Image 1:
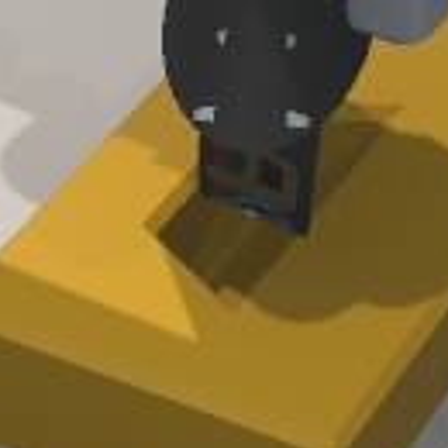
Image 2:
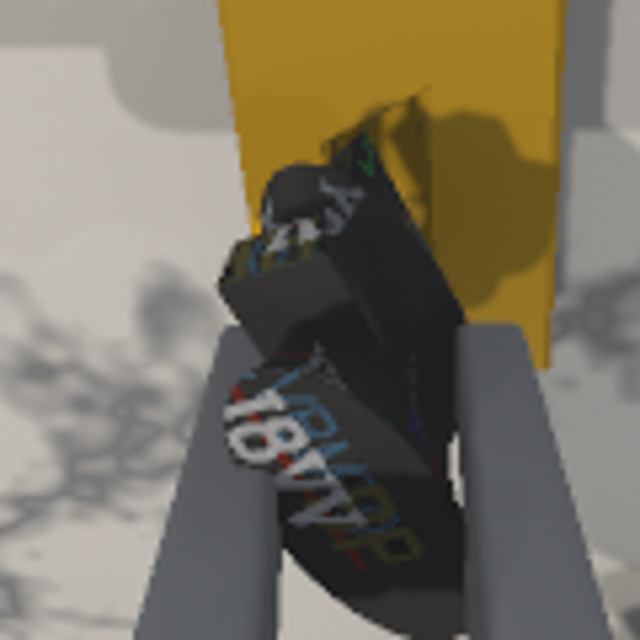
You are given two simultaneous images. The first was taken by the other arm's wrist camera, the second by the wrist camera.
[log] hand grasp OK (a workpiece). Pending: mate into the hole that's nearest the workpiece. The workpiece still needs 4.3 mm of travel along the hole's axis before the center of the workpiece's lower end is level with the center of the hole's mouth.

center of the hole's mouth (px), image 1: (260, 183)
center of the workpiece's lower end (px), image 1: (266, 136)
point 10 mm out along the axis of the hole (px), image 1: (269, 78)
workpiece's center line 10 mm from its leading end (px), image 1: (270, 26)
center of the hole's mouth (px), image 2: (379, 213)
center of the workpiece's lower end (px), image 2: (379, 236)
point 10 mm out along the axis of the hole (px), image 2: (380, 274)
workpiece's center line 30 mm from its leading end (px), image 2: (365, 449)
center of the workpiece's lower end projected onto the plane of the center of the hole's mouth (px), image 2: (379, 210)
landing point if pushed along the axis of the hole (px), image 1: (262, 180)
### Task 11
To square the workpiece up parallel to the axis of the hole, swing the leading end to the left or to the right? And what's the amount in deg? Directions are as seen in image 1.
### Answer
left, 2 deg
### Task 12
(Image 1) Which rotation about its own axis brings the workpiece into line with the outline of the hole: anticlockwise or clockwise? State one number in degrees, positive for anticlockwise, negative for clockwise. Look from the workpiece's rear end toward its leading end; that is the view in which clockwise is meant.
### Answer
-21
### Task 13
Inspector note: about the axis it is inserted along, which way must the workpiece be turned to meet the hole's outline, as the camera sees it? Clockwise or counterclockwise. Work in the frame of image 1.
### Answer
clockwise
